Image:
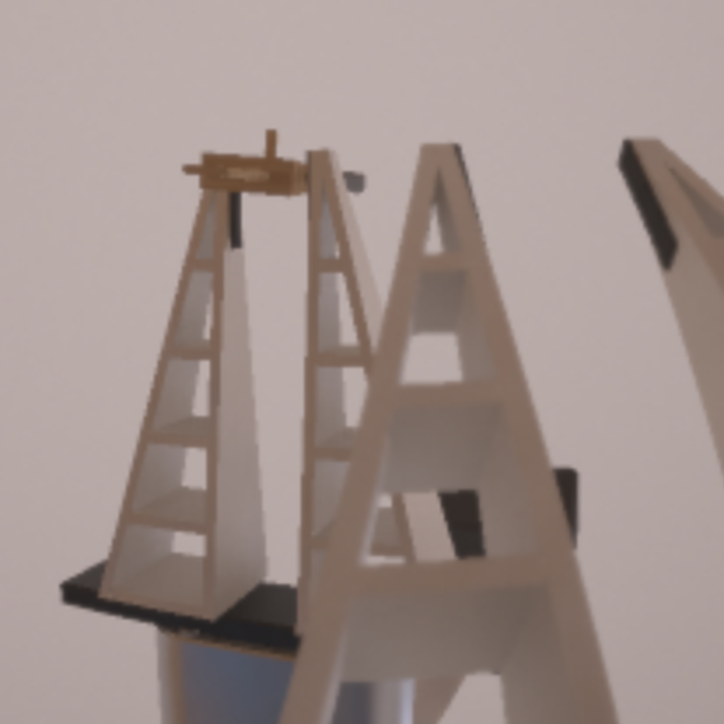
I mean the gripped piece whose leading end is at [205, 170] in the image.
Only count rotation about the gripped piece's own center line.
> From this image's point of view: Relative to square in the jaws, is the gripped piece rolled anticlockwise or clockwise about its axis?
clockwise

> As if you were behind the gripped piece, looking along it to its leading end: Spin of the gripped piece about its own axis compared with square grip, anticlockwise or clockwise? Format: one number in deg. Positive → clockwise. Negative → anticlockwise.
-6

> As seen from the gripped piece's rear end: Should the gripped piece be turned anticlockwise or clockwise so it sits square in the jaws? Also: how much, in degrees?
clockwise, 6°
